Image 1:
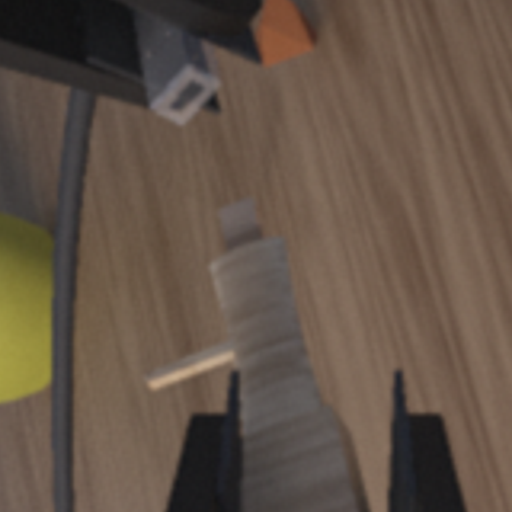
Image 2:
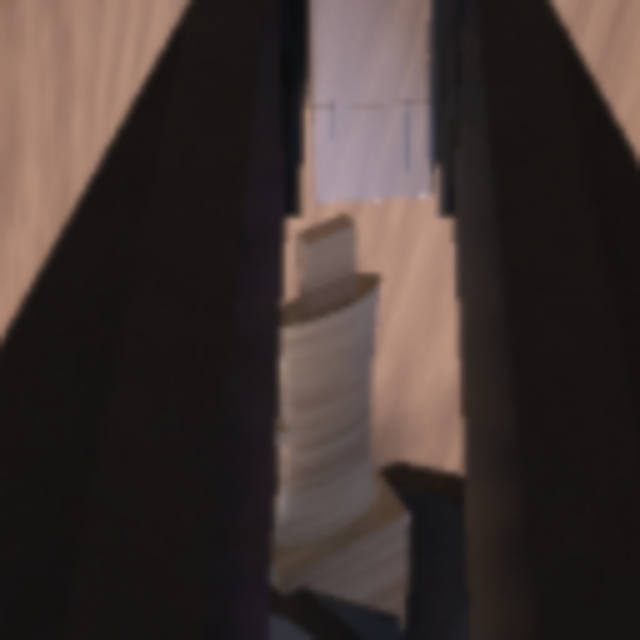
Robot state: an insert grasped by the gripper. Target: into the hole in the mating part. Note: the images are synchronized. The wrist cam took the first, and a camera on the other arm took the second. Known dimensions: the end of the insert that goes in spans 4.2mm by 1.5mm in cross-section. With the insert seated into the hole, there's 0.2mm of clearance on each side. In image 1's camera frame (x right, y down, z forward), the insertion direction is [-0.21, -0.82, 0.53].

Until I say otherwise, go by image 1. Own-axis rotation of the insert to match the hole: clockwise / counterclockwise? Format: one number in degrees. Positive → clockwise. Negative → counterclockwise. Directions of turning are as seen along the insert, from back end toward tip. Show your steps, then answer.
Across its tip, its midline runs from (221, 213) to (254, 199)
Matched to the hole, that would run from (226, 217) to (249, 195)
So it's rolled about 27° clockwise
Answer: -27

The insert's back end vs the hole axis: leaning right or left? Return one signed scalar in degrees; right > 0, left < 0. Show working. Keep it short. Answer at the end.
Tip at (237, 206)
30 mm back along its center line: (285, 425)
If it were straight, that would be at (287, 422)
The difference has a component of 2.7 px left
At about 9.93 px/mm, that's 2.7 / 9.93 = 0.3 mm
Its back end leans asin(0.3 / 30) = 1° that way, so its tip points right
Answer: -1

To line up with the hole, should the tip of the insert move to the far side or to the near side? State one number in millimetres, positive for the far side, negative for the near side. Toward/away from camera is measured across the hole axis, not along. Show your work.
Image 1: tip at (237, 206), hole at (186, 97)
Image 2: tip at (326, 228), hole at (371, 177)
Let g be the gap along the axis, d the offset away from image 1's camera, and s the offset to the right in image 1
s ≈ 2.9 mm
In image 1 it looks 12.9 mm out along the axis: 0.66 g + 0.75 d - 0.01 s = 12.9
In image 2 it looks 3.5 mm out along the axis: 0.74 g - 0.47 d - 0.49 s = 3.5
Solving: g = 11.3 mm, d = 7.3 mm
Answer: -7.3

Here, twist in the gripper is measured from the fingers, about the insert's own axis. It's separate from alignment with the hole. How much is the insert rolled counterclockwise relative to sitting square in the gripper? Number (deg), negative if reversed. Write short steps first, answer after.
Across its tip, its midline runs from (221, 213) to (254, 199)
Square in the fingers, that would run from (219, 209) to (255, 204)
So it's rolled about 20° counterclockwise
Answer: 20
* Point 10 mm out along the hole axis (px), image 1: (199, 158)
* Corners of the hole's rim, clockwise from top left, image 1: (192, 79), (205, 87), (181, 113), (167, 106)
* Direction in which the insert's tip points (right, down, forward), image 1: [-0.20, -0.83, 0.52]
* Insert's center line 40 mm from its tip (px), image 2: (326, 584)
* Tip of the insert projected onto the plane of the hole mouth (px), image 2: (323, 104)
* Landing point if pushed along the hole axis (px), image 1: (221, 138)

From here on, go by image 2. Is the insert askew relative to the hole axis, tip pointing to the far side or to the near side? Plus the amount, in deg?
0°
